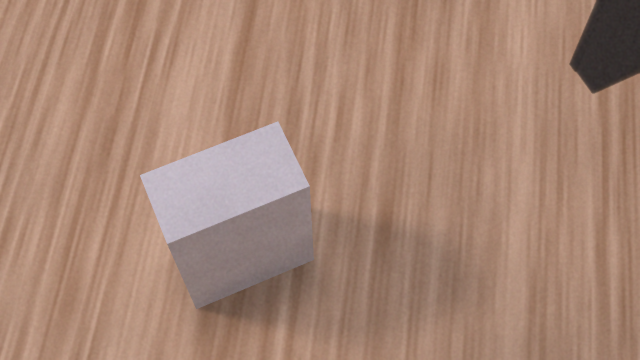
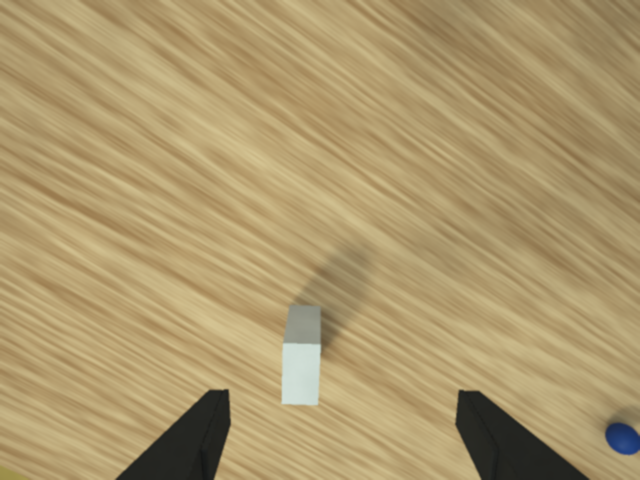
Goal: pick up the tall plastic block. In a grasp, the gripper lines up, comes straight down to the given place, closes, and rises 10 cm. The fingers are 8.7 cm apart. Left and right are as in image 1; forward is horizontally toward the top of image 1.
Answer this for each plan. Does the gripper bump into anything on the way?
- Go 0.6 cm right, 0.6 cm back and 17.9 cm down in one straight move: No
